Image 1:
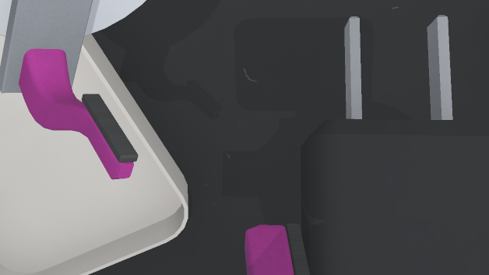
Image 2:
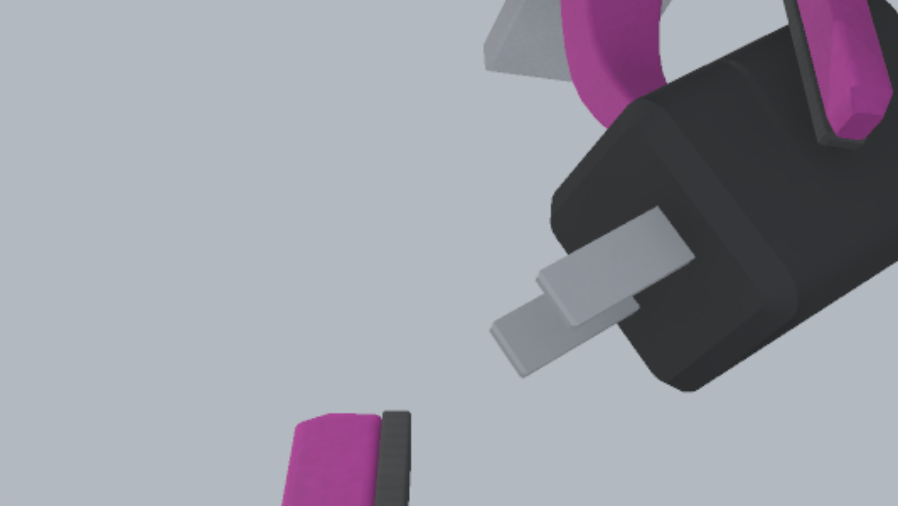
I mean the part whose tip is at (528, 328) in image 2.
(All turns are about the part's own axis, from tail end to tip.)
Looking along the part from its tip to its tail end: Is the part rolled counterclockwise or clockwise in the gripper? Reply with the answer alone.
clockwise

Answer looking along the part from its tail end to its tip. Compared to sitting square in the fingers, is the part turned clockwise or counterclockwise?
counterclockwise

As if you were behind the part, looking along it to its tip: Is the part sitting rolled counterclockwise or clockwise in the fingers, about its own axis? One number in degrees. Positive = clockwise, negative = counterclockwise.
-4.9
